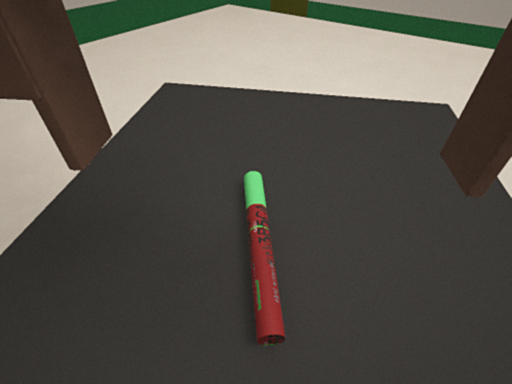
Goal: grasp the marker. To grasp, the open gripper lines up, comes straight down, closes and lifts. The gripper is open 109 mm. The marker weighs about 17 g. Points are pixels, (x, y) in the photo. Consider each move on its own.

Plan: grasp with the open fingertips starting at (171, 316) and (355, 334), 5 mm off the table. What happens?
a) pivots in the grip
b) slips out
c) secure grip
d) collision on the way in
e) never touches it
c

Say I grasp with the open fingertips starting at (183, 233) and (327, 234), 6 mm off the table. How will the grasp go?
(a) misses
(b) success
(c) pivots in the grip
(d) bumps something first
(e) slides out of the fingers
b

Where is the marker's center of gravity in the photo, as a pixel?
(259, 239)

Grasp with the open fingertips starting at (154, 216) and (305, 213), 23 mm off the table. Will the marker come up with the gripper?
No.

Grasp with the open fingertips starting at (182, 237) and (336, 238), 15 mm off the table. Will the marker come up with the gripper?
No.

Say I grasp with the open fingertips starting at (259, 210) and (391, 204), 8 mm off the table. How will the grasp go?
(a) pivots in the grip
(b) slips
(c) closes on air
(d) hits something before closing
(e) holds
d

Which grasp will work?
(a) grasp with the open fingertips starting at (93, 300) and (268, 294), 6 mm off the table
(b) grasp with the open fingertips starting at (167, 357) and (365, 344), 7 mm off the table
(b)
